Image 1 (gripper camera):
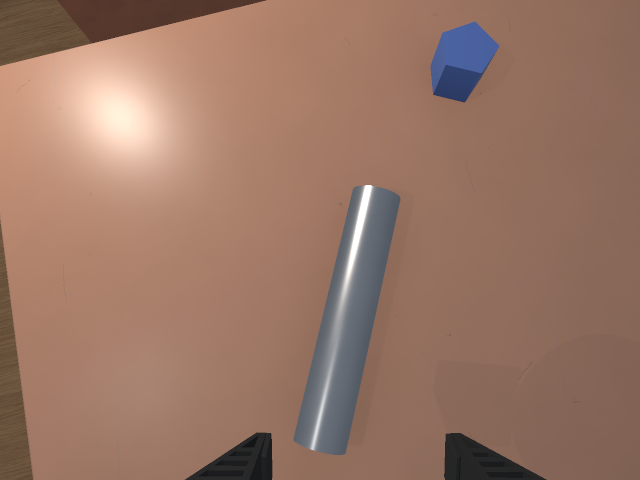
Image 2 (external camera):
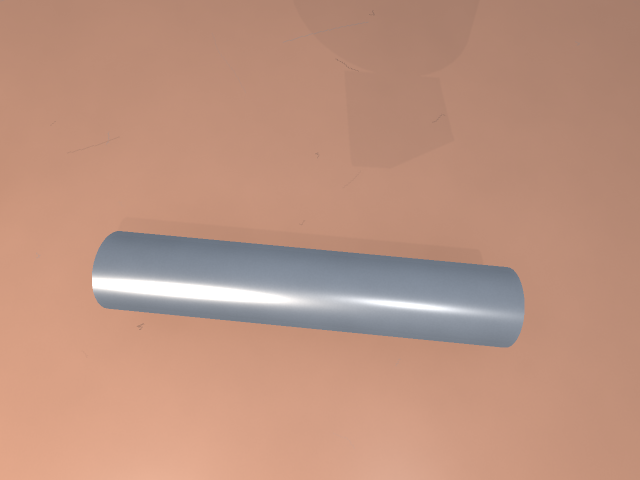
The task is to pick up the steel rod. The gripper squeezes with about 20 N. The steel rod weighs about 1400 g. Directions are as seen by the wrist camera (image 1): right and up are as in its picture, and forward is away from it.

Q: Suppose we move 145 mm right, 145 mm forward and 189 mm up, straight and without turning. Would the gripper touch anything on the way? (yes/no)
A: no

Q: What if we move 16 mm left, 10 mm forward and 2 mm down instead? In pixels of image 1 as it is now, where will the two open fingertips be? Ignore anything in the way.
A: (234, 448) and (396, 448)

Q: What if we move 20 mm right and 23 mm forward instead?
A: (325, 429) and (477, 429)
